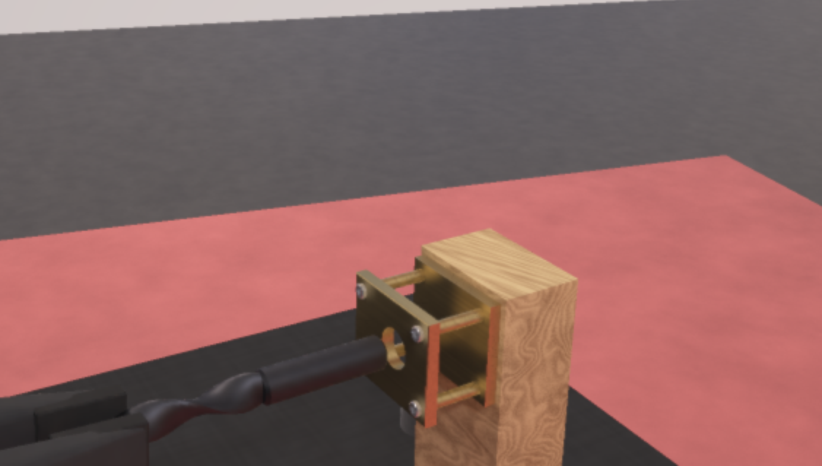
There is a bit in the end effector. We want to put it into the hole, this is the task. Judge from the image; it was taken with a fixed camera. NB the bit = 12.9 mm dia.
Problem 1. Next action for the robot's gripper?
It's lined up and straight, so guide it straight in.

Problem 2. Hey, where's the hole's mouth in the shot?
x=393, y=348

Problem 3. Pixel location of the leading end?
x=380, y=351

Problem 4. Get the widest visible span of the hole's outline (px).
44 px

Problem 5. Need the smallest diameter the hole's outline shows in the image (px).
20 px

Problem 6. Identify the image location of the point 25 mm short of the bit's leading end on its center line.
x=319, y=370

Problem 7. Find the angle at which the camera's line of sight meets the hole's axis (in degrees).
62 degrees

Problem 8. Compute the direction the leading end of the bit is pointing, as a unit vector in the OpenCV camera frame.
[0.82, -0.18, 0.54]

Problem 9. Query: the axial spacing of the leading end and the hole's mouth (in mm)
5.6 mm

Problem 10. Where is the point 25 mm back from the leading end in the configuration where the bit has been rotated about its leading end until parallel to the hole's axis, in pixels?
x=319, y=370

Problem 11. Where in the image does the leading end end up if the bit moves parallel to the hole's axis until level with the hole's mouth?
x=393, y=347

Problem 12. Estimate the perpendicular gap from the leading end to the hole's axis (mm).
0.3 mm
